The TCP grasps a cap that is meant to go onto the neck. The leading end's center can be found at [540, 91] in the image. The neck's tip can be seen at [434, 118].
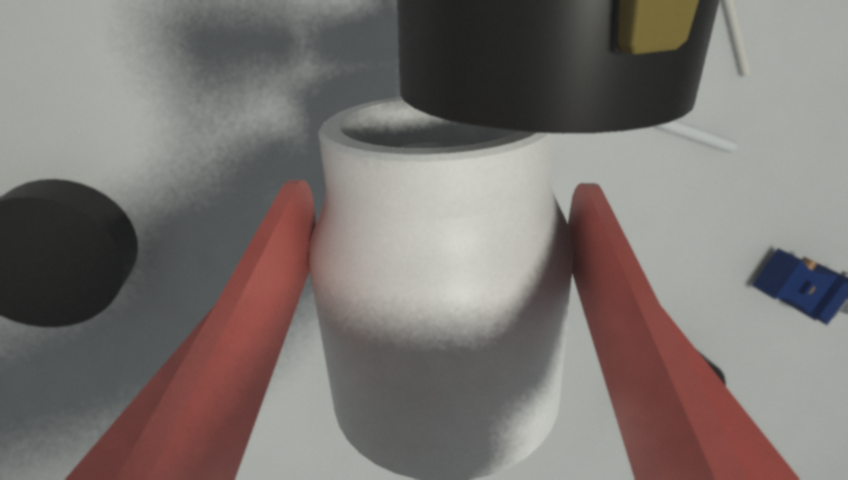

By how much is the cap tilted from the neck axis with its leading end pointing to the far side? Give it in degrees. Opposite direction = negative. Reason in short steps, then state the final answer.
If it were straight, the cap would be seen about 78° from end-on
It's seen about 77° from end-on
Its tail end leans 78 - 77 = 1° to the near side, so its leading end points to the far side
So: +1
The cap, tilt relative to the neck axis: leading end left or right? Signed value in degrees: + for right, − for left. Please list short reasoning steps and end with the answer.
Leading end at [540, 91]
10 mm back along its center line: [545, 37]
If it were straight, that would be at [543, 37]
The difference has a component of 2.3 px right
At about 5.51 px/mm, that's 2.3 / 5.51 = 0.4 mm
Its tail end leans asin(0.4 / 10) = 2° that way, so its leading end points left
So: -2
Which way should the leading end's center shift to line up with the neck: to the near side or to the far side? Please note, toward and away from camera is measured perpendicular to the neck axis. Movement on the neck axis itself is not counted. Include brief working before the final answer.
Leading end at [540, 91], neck at [434, 118]
Gap along the axis ≈ 5.6 mm
Pushed straight on, it lands at [538, 120]
Its miss has a component of 3.9 px to the near side
Scale that way ≈ 1.3 px/mm
Offset = 3.9 / 1.3 = 3.0 mm
So: far side
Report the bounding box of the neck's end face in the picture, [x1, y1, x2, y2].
[322, 93, 548, 154]
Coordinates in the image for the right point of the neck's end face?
[548, 116]
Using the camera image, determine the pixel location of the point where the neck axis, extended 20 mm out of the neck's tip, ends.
[430, 14]
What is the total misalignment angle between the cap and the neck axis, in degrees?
2
